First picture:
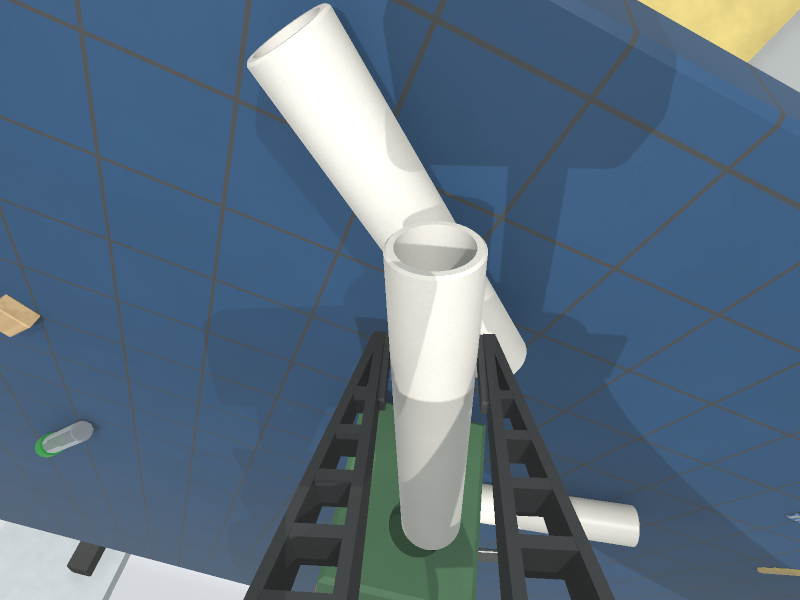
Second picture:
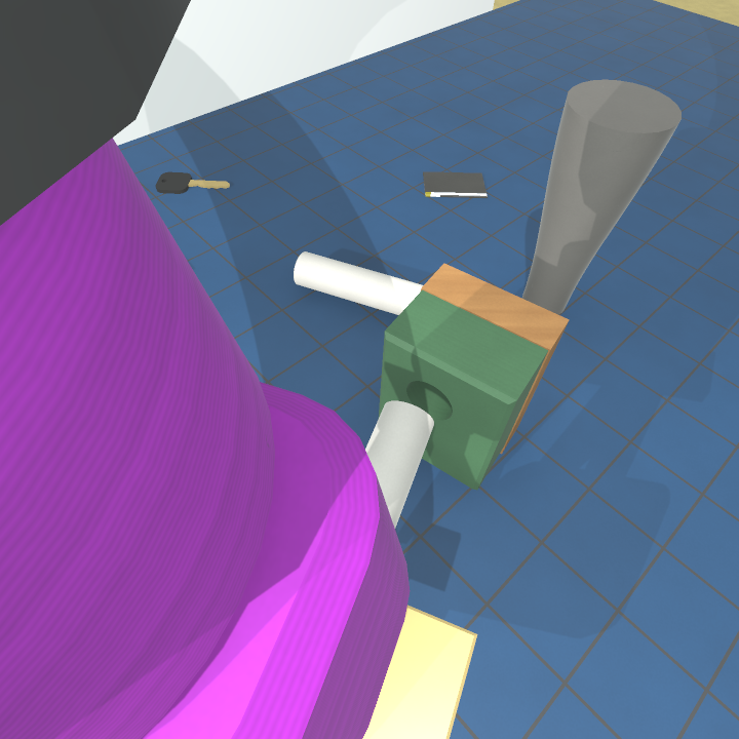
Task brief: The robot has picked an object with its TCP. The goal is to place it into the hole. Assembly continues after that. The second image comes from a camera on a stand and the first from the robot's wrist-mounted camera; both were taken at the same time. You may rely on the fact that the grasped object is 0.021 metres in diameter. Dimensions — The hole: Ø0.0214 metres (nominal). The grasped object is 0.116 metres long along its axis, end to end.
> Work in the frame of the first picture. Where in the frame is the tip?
(430, 519)
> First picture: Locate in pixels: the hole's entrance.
(417, 525)
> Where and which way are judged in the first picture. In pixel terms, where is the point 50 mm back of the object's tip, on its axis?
(432, 438)
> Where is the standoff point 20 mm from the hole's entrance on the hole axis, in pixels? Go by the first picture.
(427, 510)
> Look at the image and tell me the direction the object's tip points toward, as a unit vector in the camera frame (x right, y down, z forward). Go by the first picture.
[0.03, 0.76, 0.64]
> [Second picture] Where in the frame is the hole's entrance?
(429, 400)
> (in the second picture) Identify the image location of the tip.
(408, 415)
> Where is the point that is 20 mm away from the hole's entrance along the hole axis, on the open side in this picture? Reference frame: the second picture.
(402, 435)
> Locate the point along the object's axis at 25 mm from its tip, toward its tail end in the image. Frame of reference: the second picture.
(386, 472)
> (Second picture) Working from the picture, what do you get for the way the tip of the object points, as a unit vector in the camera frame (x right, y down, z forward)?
[0.38, -0.81, 0.45]
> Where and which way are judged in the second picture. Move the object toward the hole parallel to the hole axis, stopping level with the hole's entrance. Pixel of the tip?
(422, 397)
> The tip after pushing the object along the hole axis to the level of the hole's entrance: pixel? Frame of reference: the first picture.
(424, 527)
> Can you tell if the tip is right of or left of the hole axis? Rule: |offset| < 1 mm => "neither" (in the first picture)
Right
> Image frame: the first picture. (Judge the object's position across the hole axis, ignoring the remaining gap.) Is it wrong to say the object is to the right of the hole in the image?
No
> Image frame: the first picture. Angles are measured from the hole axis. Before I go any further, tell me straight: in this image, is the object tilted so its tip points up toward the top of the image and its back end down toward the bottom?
No
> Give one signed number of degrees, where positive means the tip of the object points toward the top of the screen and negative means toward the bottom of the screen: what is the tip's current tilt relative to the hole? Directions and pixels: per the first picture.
-10
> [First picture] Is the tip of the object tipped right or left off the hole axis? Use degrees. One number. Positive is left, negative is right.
-11
